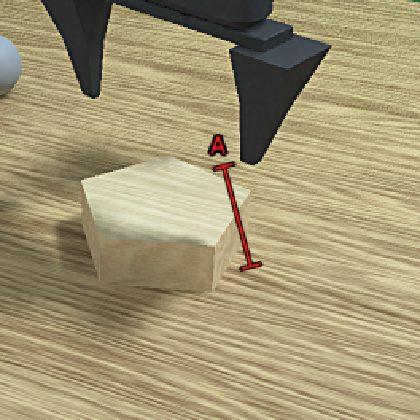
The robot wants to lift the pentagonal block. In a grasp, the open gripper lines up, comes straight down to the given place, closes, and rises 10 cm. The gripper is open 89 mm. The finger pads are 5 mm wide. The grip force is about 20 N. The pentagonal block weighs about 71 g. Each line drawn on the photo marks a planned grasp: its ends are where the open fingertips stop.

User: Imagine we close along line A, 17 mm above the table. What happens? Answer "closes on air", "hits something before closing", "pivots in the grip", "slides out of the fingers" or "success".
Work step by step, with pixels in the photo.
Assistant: Open fingertips: (223, 166) and (250, 266)
Way in: clear.
The fingers overlap it by 9 mm from their tips.
They meet a corner or a slope.
That's too steep for friction to hold.
Answer: slides out of the fingers
